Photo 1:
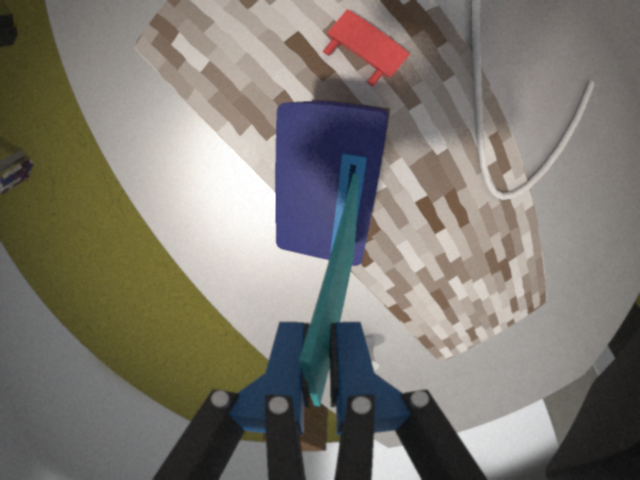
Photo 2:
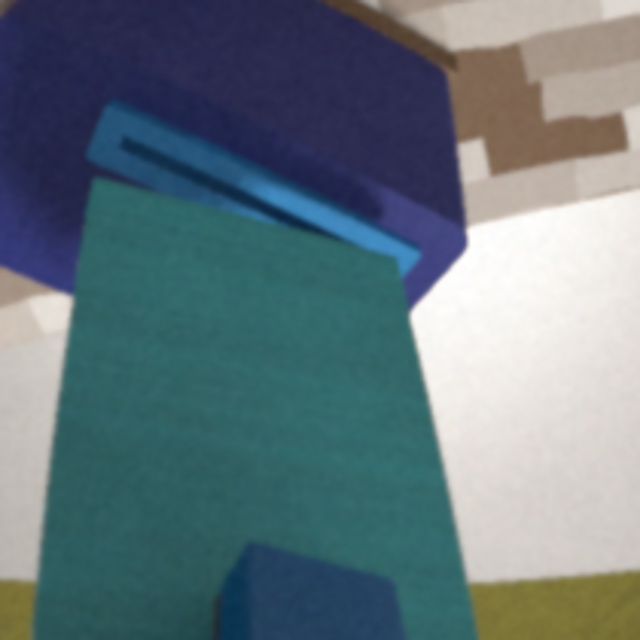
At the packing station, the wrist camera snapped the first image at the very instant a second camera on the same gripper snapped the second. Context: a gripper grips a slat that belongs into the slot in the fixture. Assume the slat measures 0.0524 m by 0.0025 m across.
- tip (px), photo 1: (354, 219)
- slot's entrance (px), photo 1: (346, 210)
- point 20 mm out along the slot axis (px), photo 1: (340, 226)
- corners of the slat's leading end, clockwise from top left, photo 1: (353, 173), (358, 173), (354, 255), (349, 255)
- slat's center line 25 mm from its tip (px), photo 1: (346, 253)
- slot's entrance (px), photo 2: (256, 204)
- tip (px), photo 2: (251, 222)
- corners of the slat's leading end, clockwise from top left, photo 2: (94, 176), (396, 256), (389, 266), (91, 188)
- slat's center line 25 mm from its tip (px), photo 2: (258, 340)
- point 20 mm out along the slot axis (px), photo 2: (239, 279)
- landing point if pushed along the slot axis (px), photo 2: (261, 178)
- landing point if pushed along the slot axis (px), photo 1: (357, 209)

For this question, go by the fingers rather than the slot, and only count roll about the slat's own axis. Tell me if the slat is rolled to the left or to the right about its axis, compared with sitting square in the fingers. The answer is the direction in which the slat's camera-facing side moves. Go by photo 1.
left

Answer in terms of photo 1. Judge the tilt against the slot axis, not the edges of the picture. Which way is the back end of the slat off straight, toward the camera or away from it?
Away from the camera, by 10°.

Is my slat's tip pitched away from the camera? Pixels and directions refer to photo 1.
No.

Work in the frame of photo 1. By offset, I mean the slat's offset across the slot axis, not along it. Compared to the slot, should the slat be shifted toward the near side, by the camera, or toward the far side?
Toward the far side, 2.6 mm.

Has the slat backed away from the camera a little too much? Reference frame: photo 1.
No

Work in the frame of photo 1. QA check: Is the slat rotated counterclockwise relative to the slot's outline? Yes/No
Yes

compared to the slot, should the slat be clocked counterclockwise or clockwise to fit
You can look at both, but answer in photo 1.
clockwise

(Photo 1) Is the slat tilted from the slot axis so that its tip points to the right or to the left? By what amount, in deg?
left, 4 deg
